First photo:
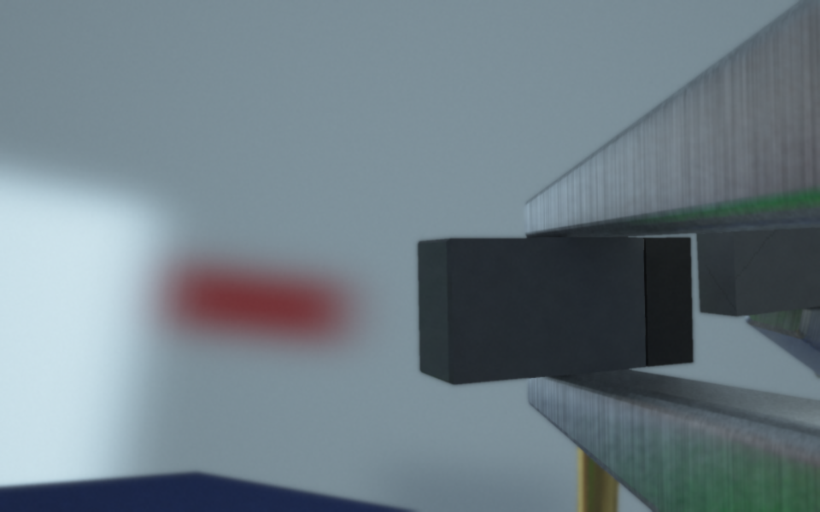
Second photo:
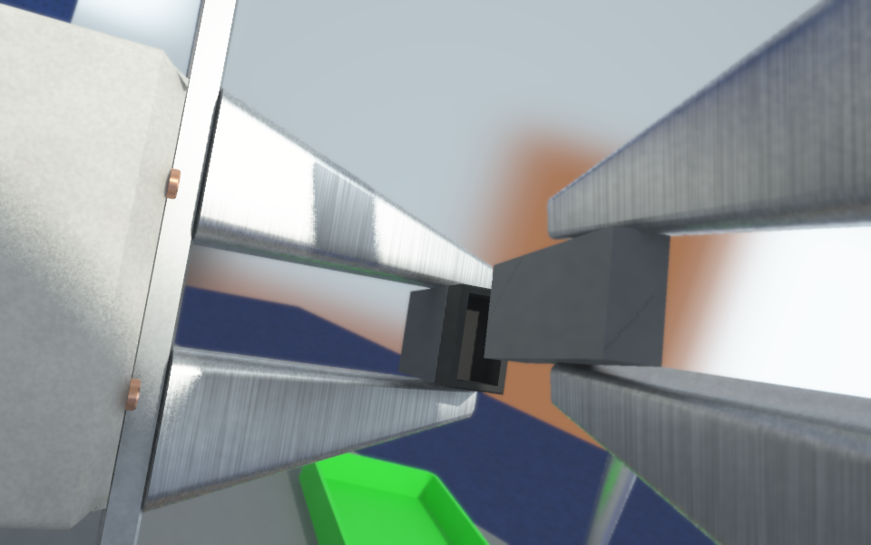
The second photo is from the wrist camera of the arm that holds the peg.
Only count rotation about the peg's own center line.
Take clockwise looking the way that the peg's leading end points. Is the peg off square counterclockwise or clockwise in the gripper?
Clockwise
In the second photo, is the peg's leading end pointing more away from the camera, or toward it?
Away
